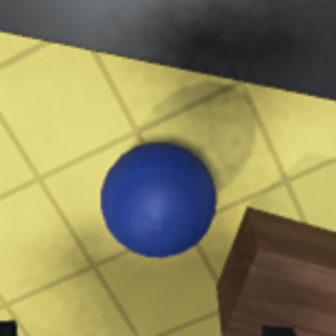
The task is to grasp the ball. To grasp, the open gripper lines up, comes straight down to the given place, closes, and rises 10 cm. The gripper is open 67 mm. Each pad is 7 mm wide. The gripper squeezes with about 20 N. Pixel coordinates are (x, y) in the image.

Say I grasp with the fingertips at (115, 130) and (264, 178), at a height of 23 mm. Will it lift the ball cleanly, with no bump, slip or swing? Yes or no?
No
